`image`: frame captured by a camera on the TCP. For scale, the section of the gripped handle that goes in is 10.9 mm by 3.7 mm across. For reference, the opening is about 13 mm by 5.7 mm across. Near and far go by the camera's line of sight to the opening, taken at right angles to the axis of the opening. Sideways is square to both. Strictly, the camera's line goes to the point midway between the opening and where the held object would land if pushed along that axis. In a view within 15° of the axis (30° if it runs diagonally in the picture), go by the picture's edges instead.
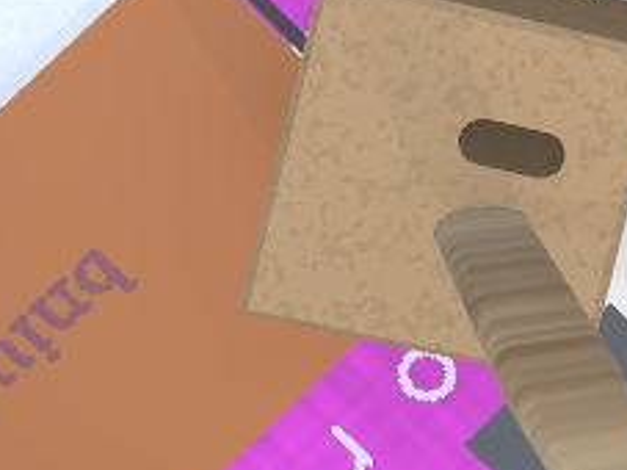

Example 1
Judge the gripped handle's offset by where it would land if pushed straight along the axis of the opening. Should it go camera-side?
Yes.
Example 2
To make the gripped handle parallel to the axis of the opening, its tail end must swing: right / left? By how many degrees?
Left, 16 degrees
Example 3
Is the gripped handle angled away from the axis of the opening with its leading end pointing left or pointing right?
Left
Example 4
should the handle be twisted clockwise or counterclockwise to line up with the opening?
clockwise
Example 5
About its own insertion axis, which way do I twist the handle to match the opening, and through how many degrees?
Clockwise, through 14 degrees.
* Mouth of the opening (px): (512, 148)
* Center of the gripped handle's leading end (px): (475, 216)
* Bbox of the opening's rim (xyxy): [458, 119, 565, 177]
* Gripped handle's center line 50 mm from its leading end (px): (571, 398)
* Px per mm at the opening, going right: 8.3
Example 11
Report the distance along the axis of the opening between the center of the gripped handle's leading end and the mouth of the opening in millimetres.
Can't tell exactly from nearly end-on: roughly 0 to 11 mm. A look from the side would help.
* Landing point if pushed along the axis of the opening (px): (476, 214)
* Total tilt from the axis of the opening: 16 degrees
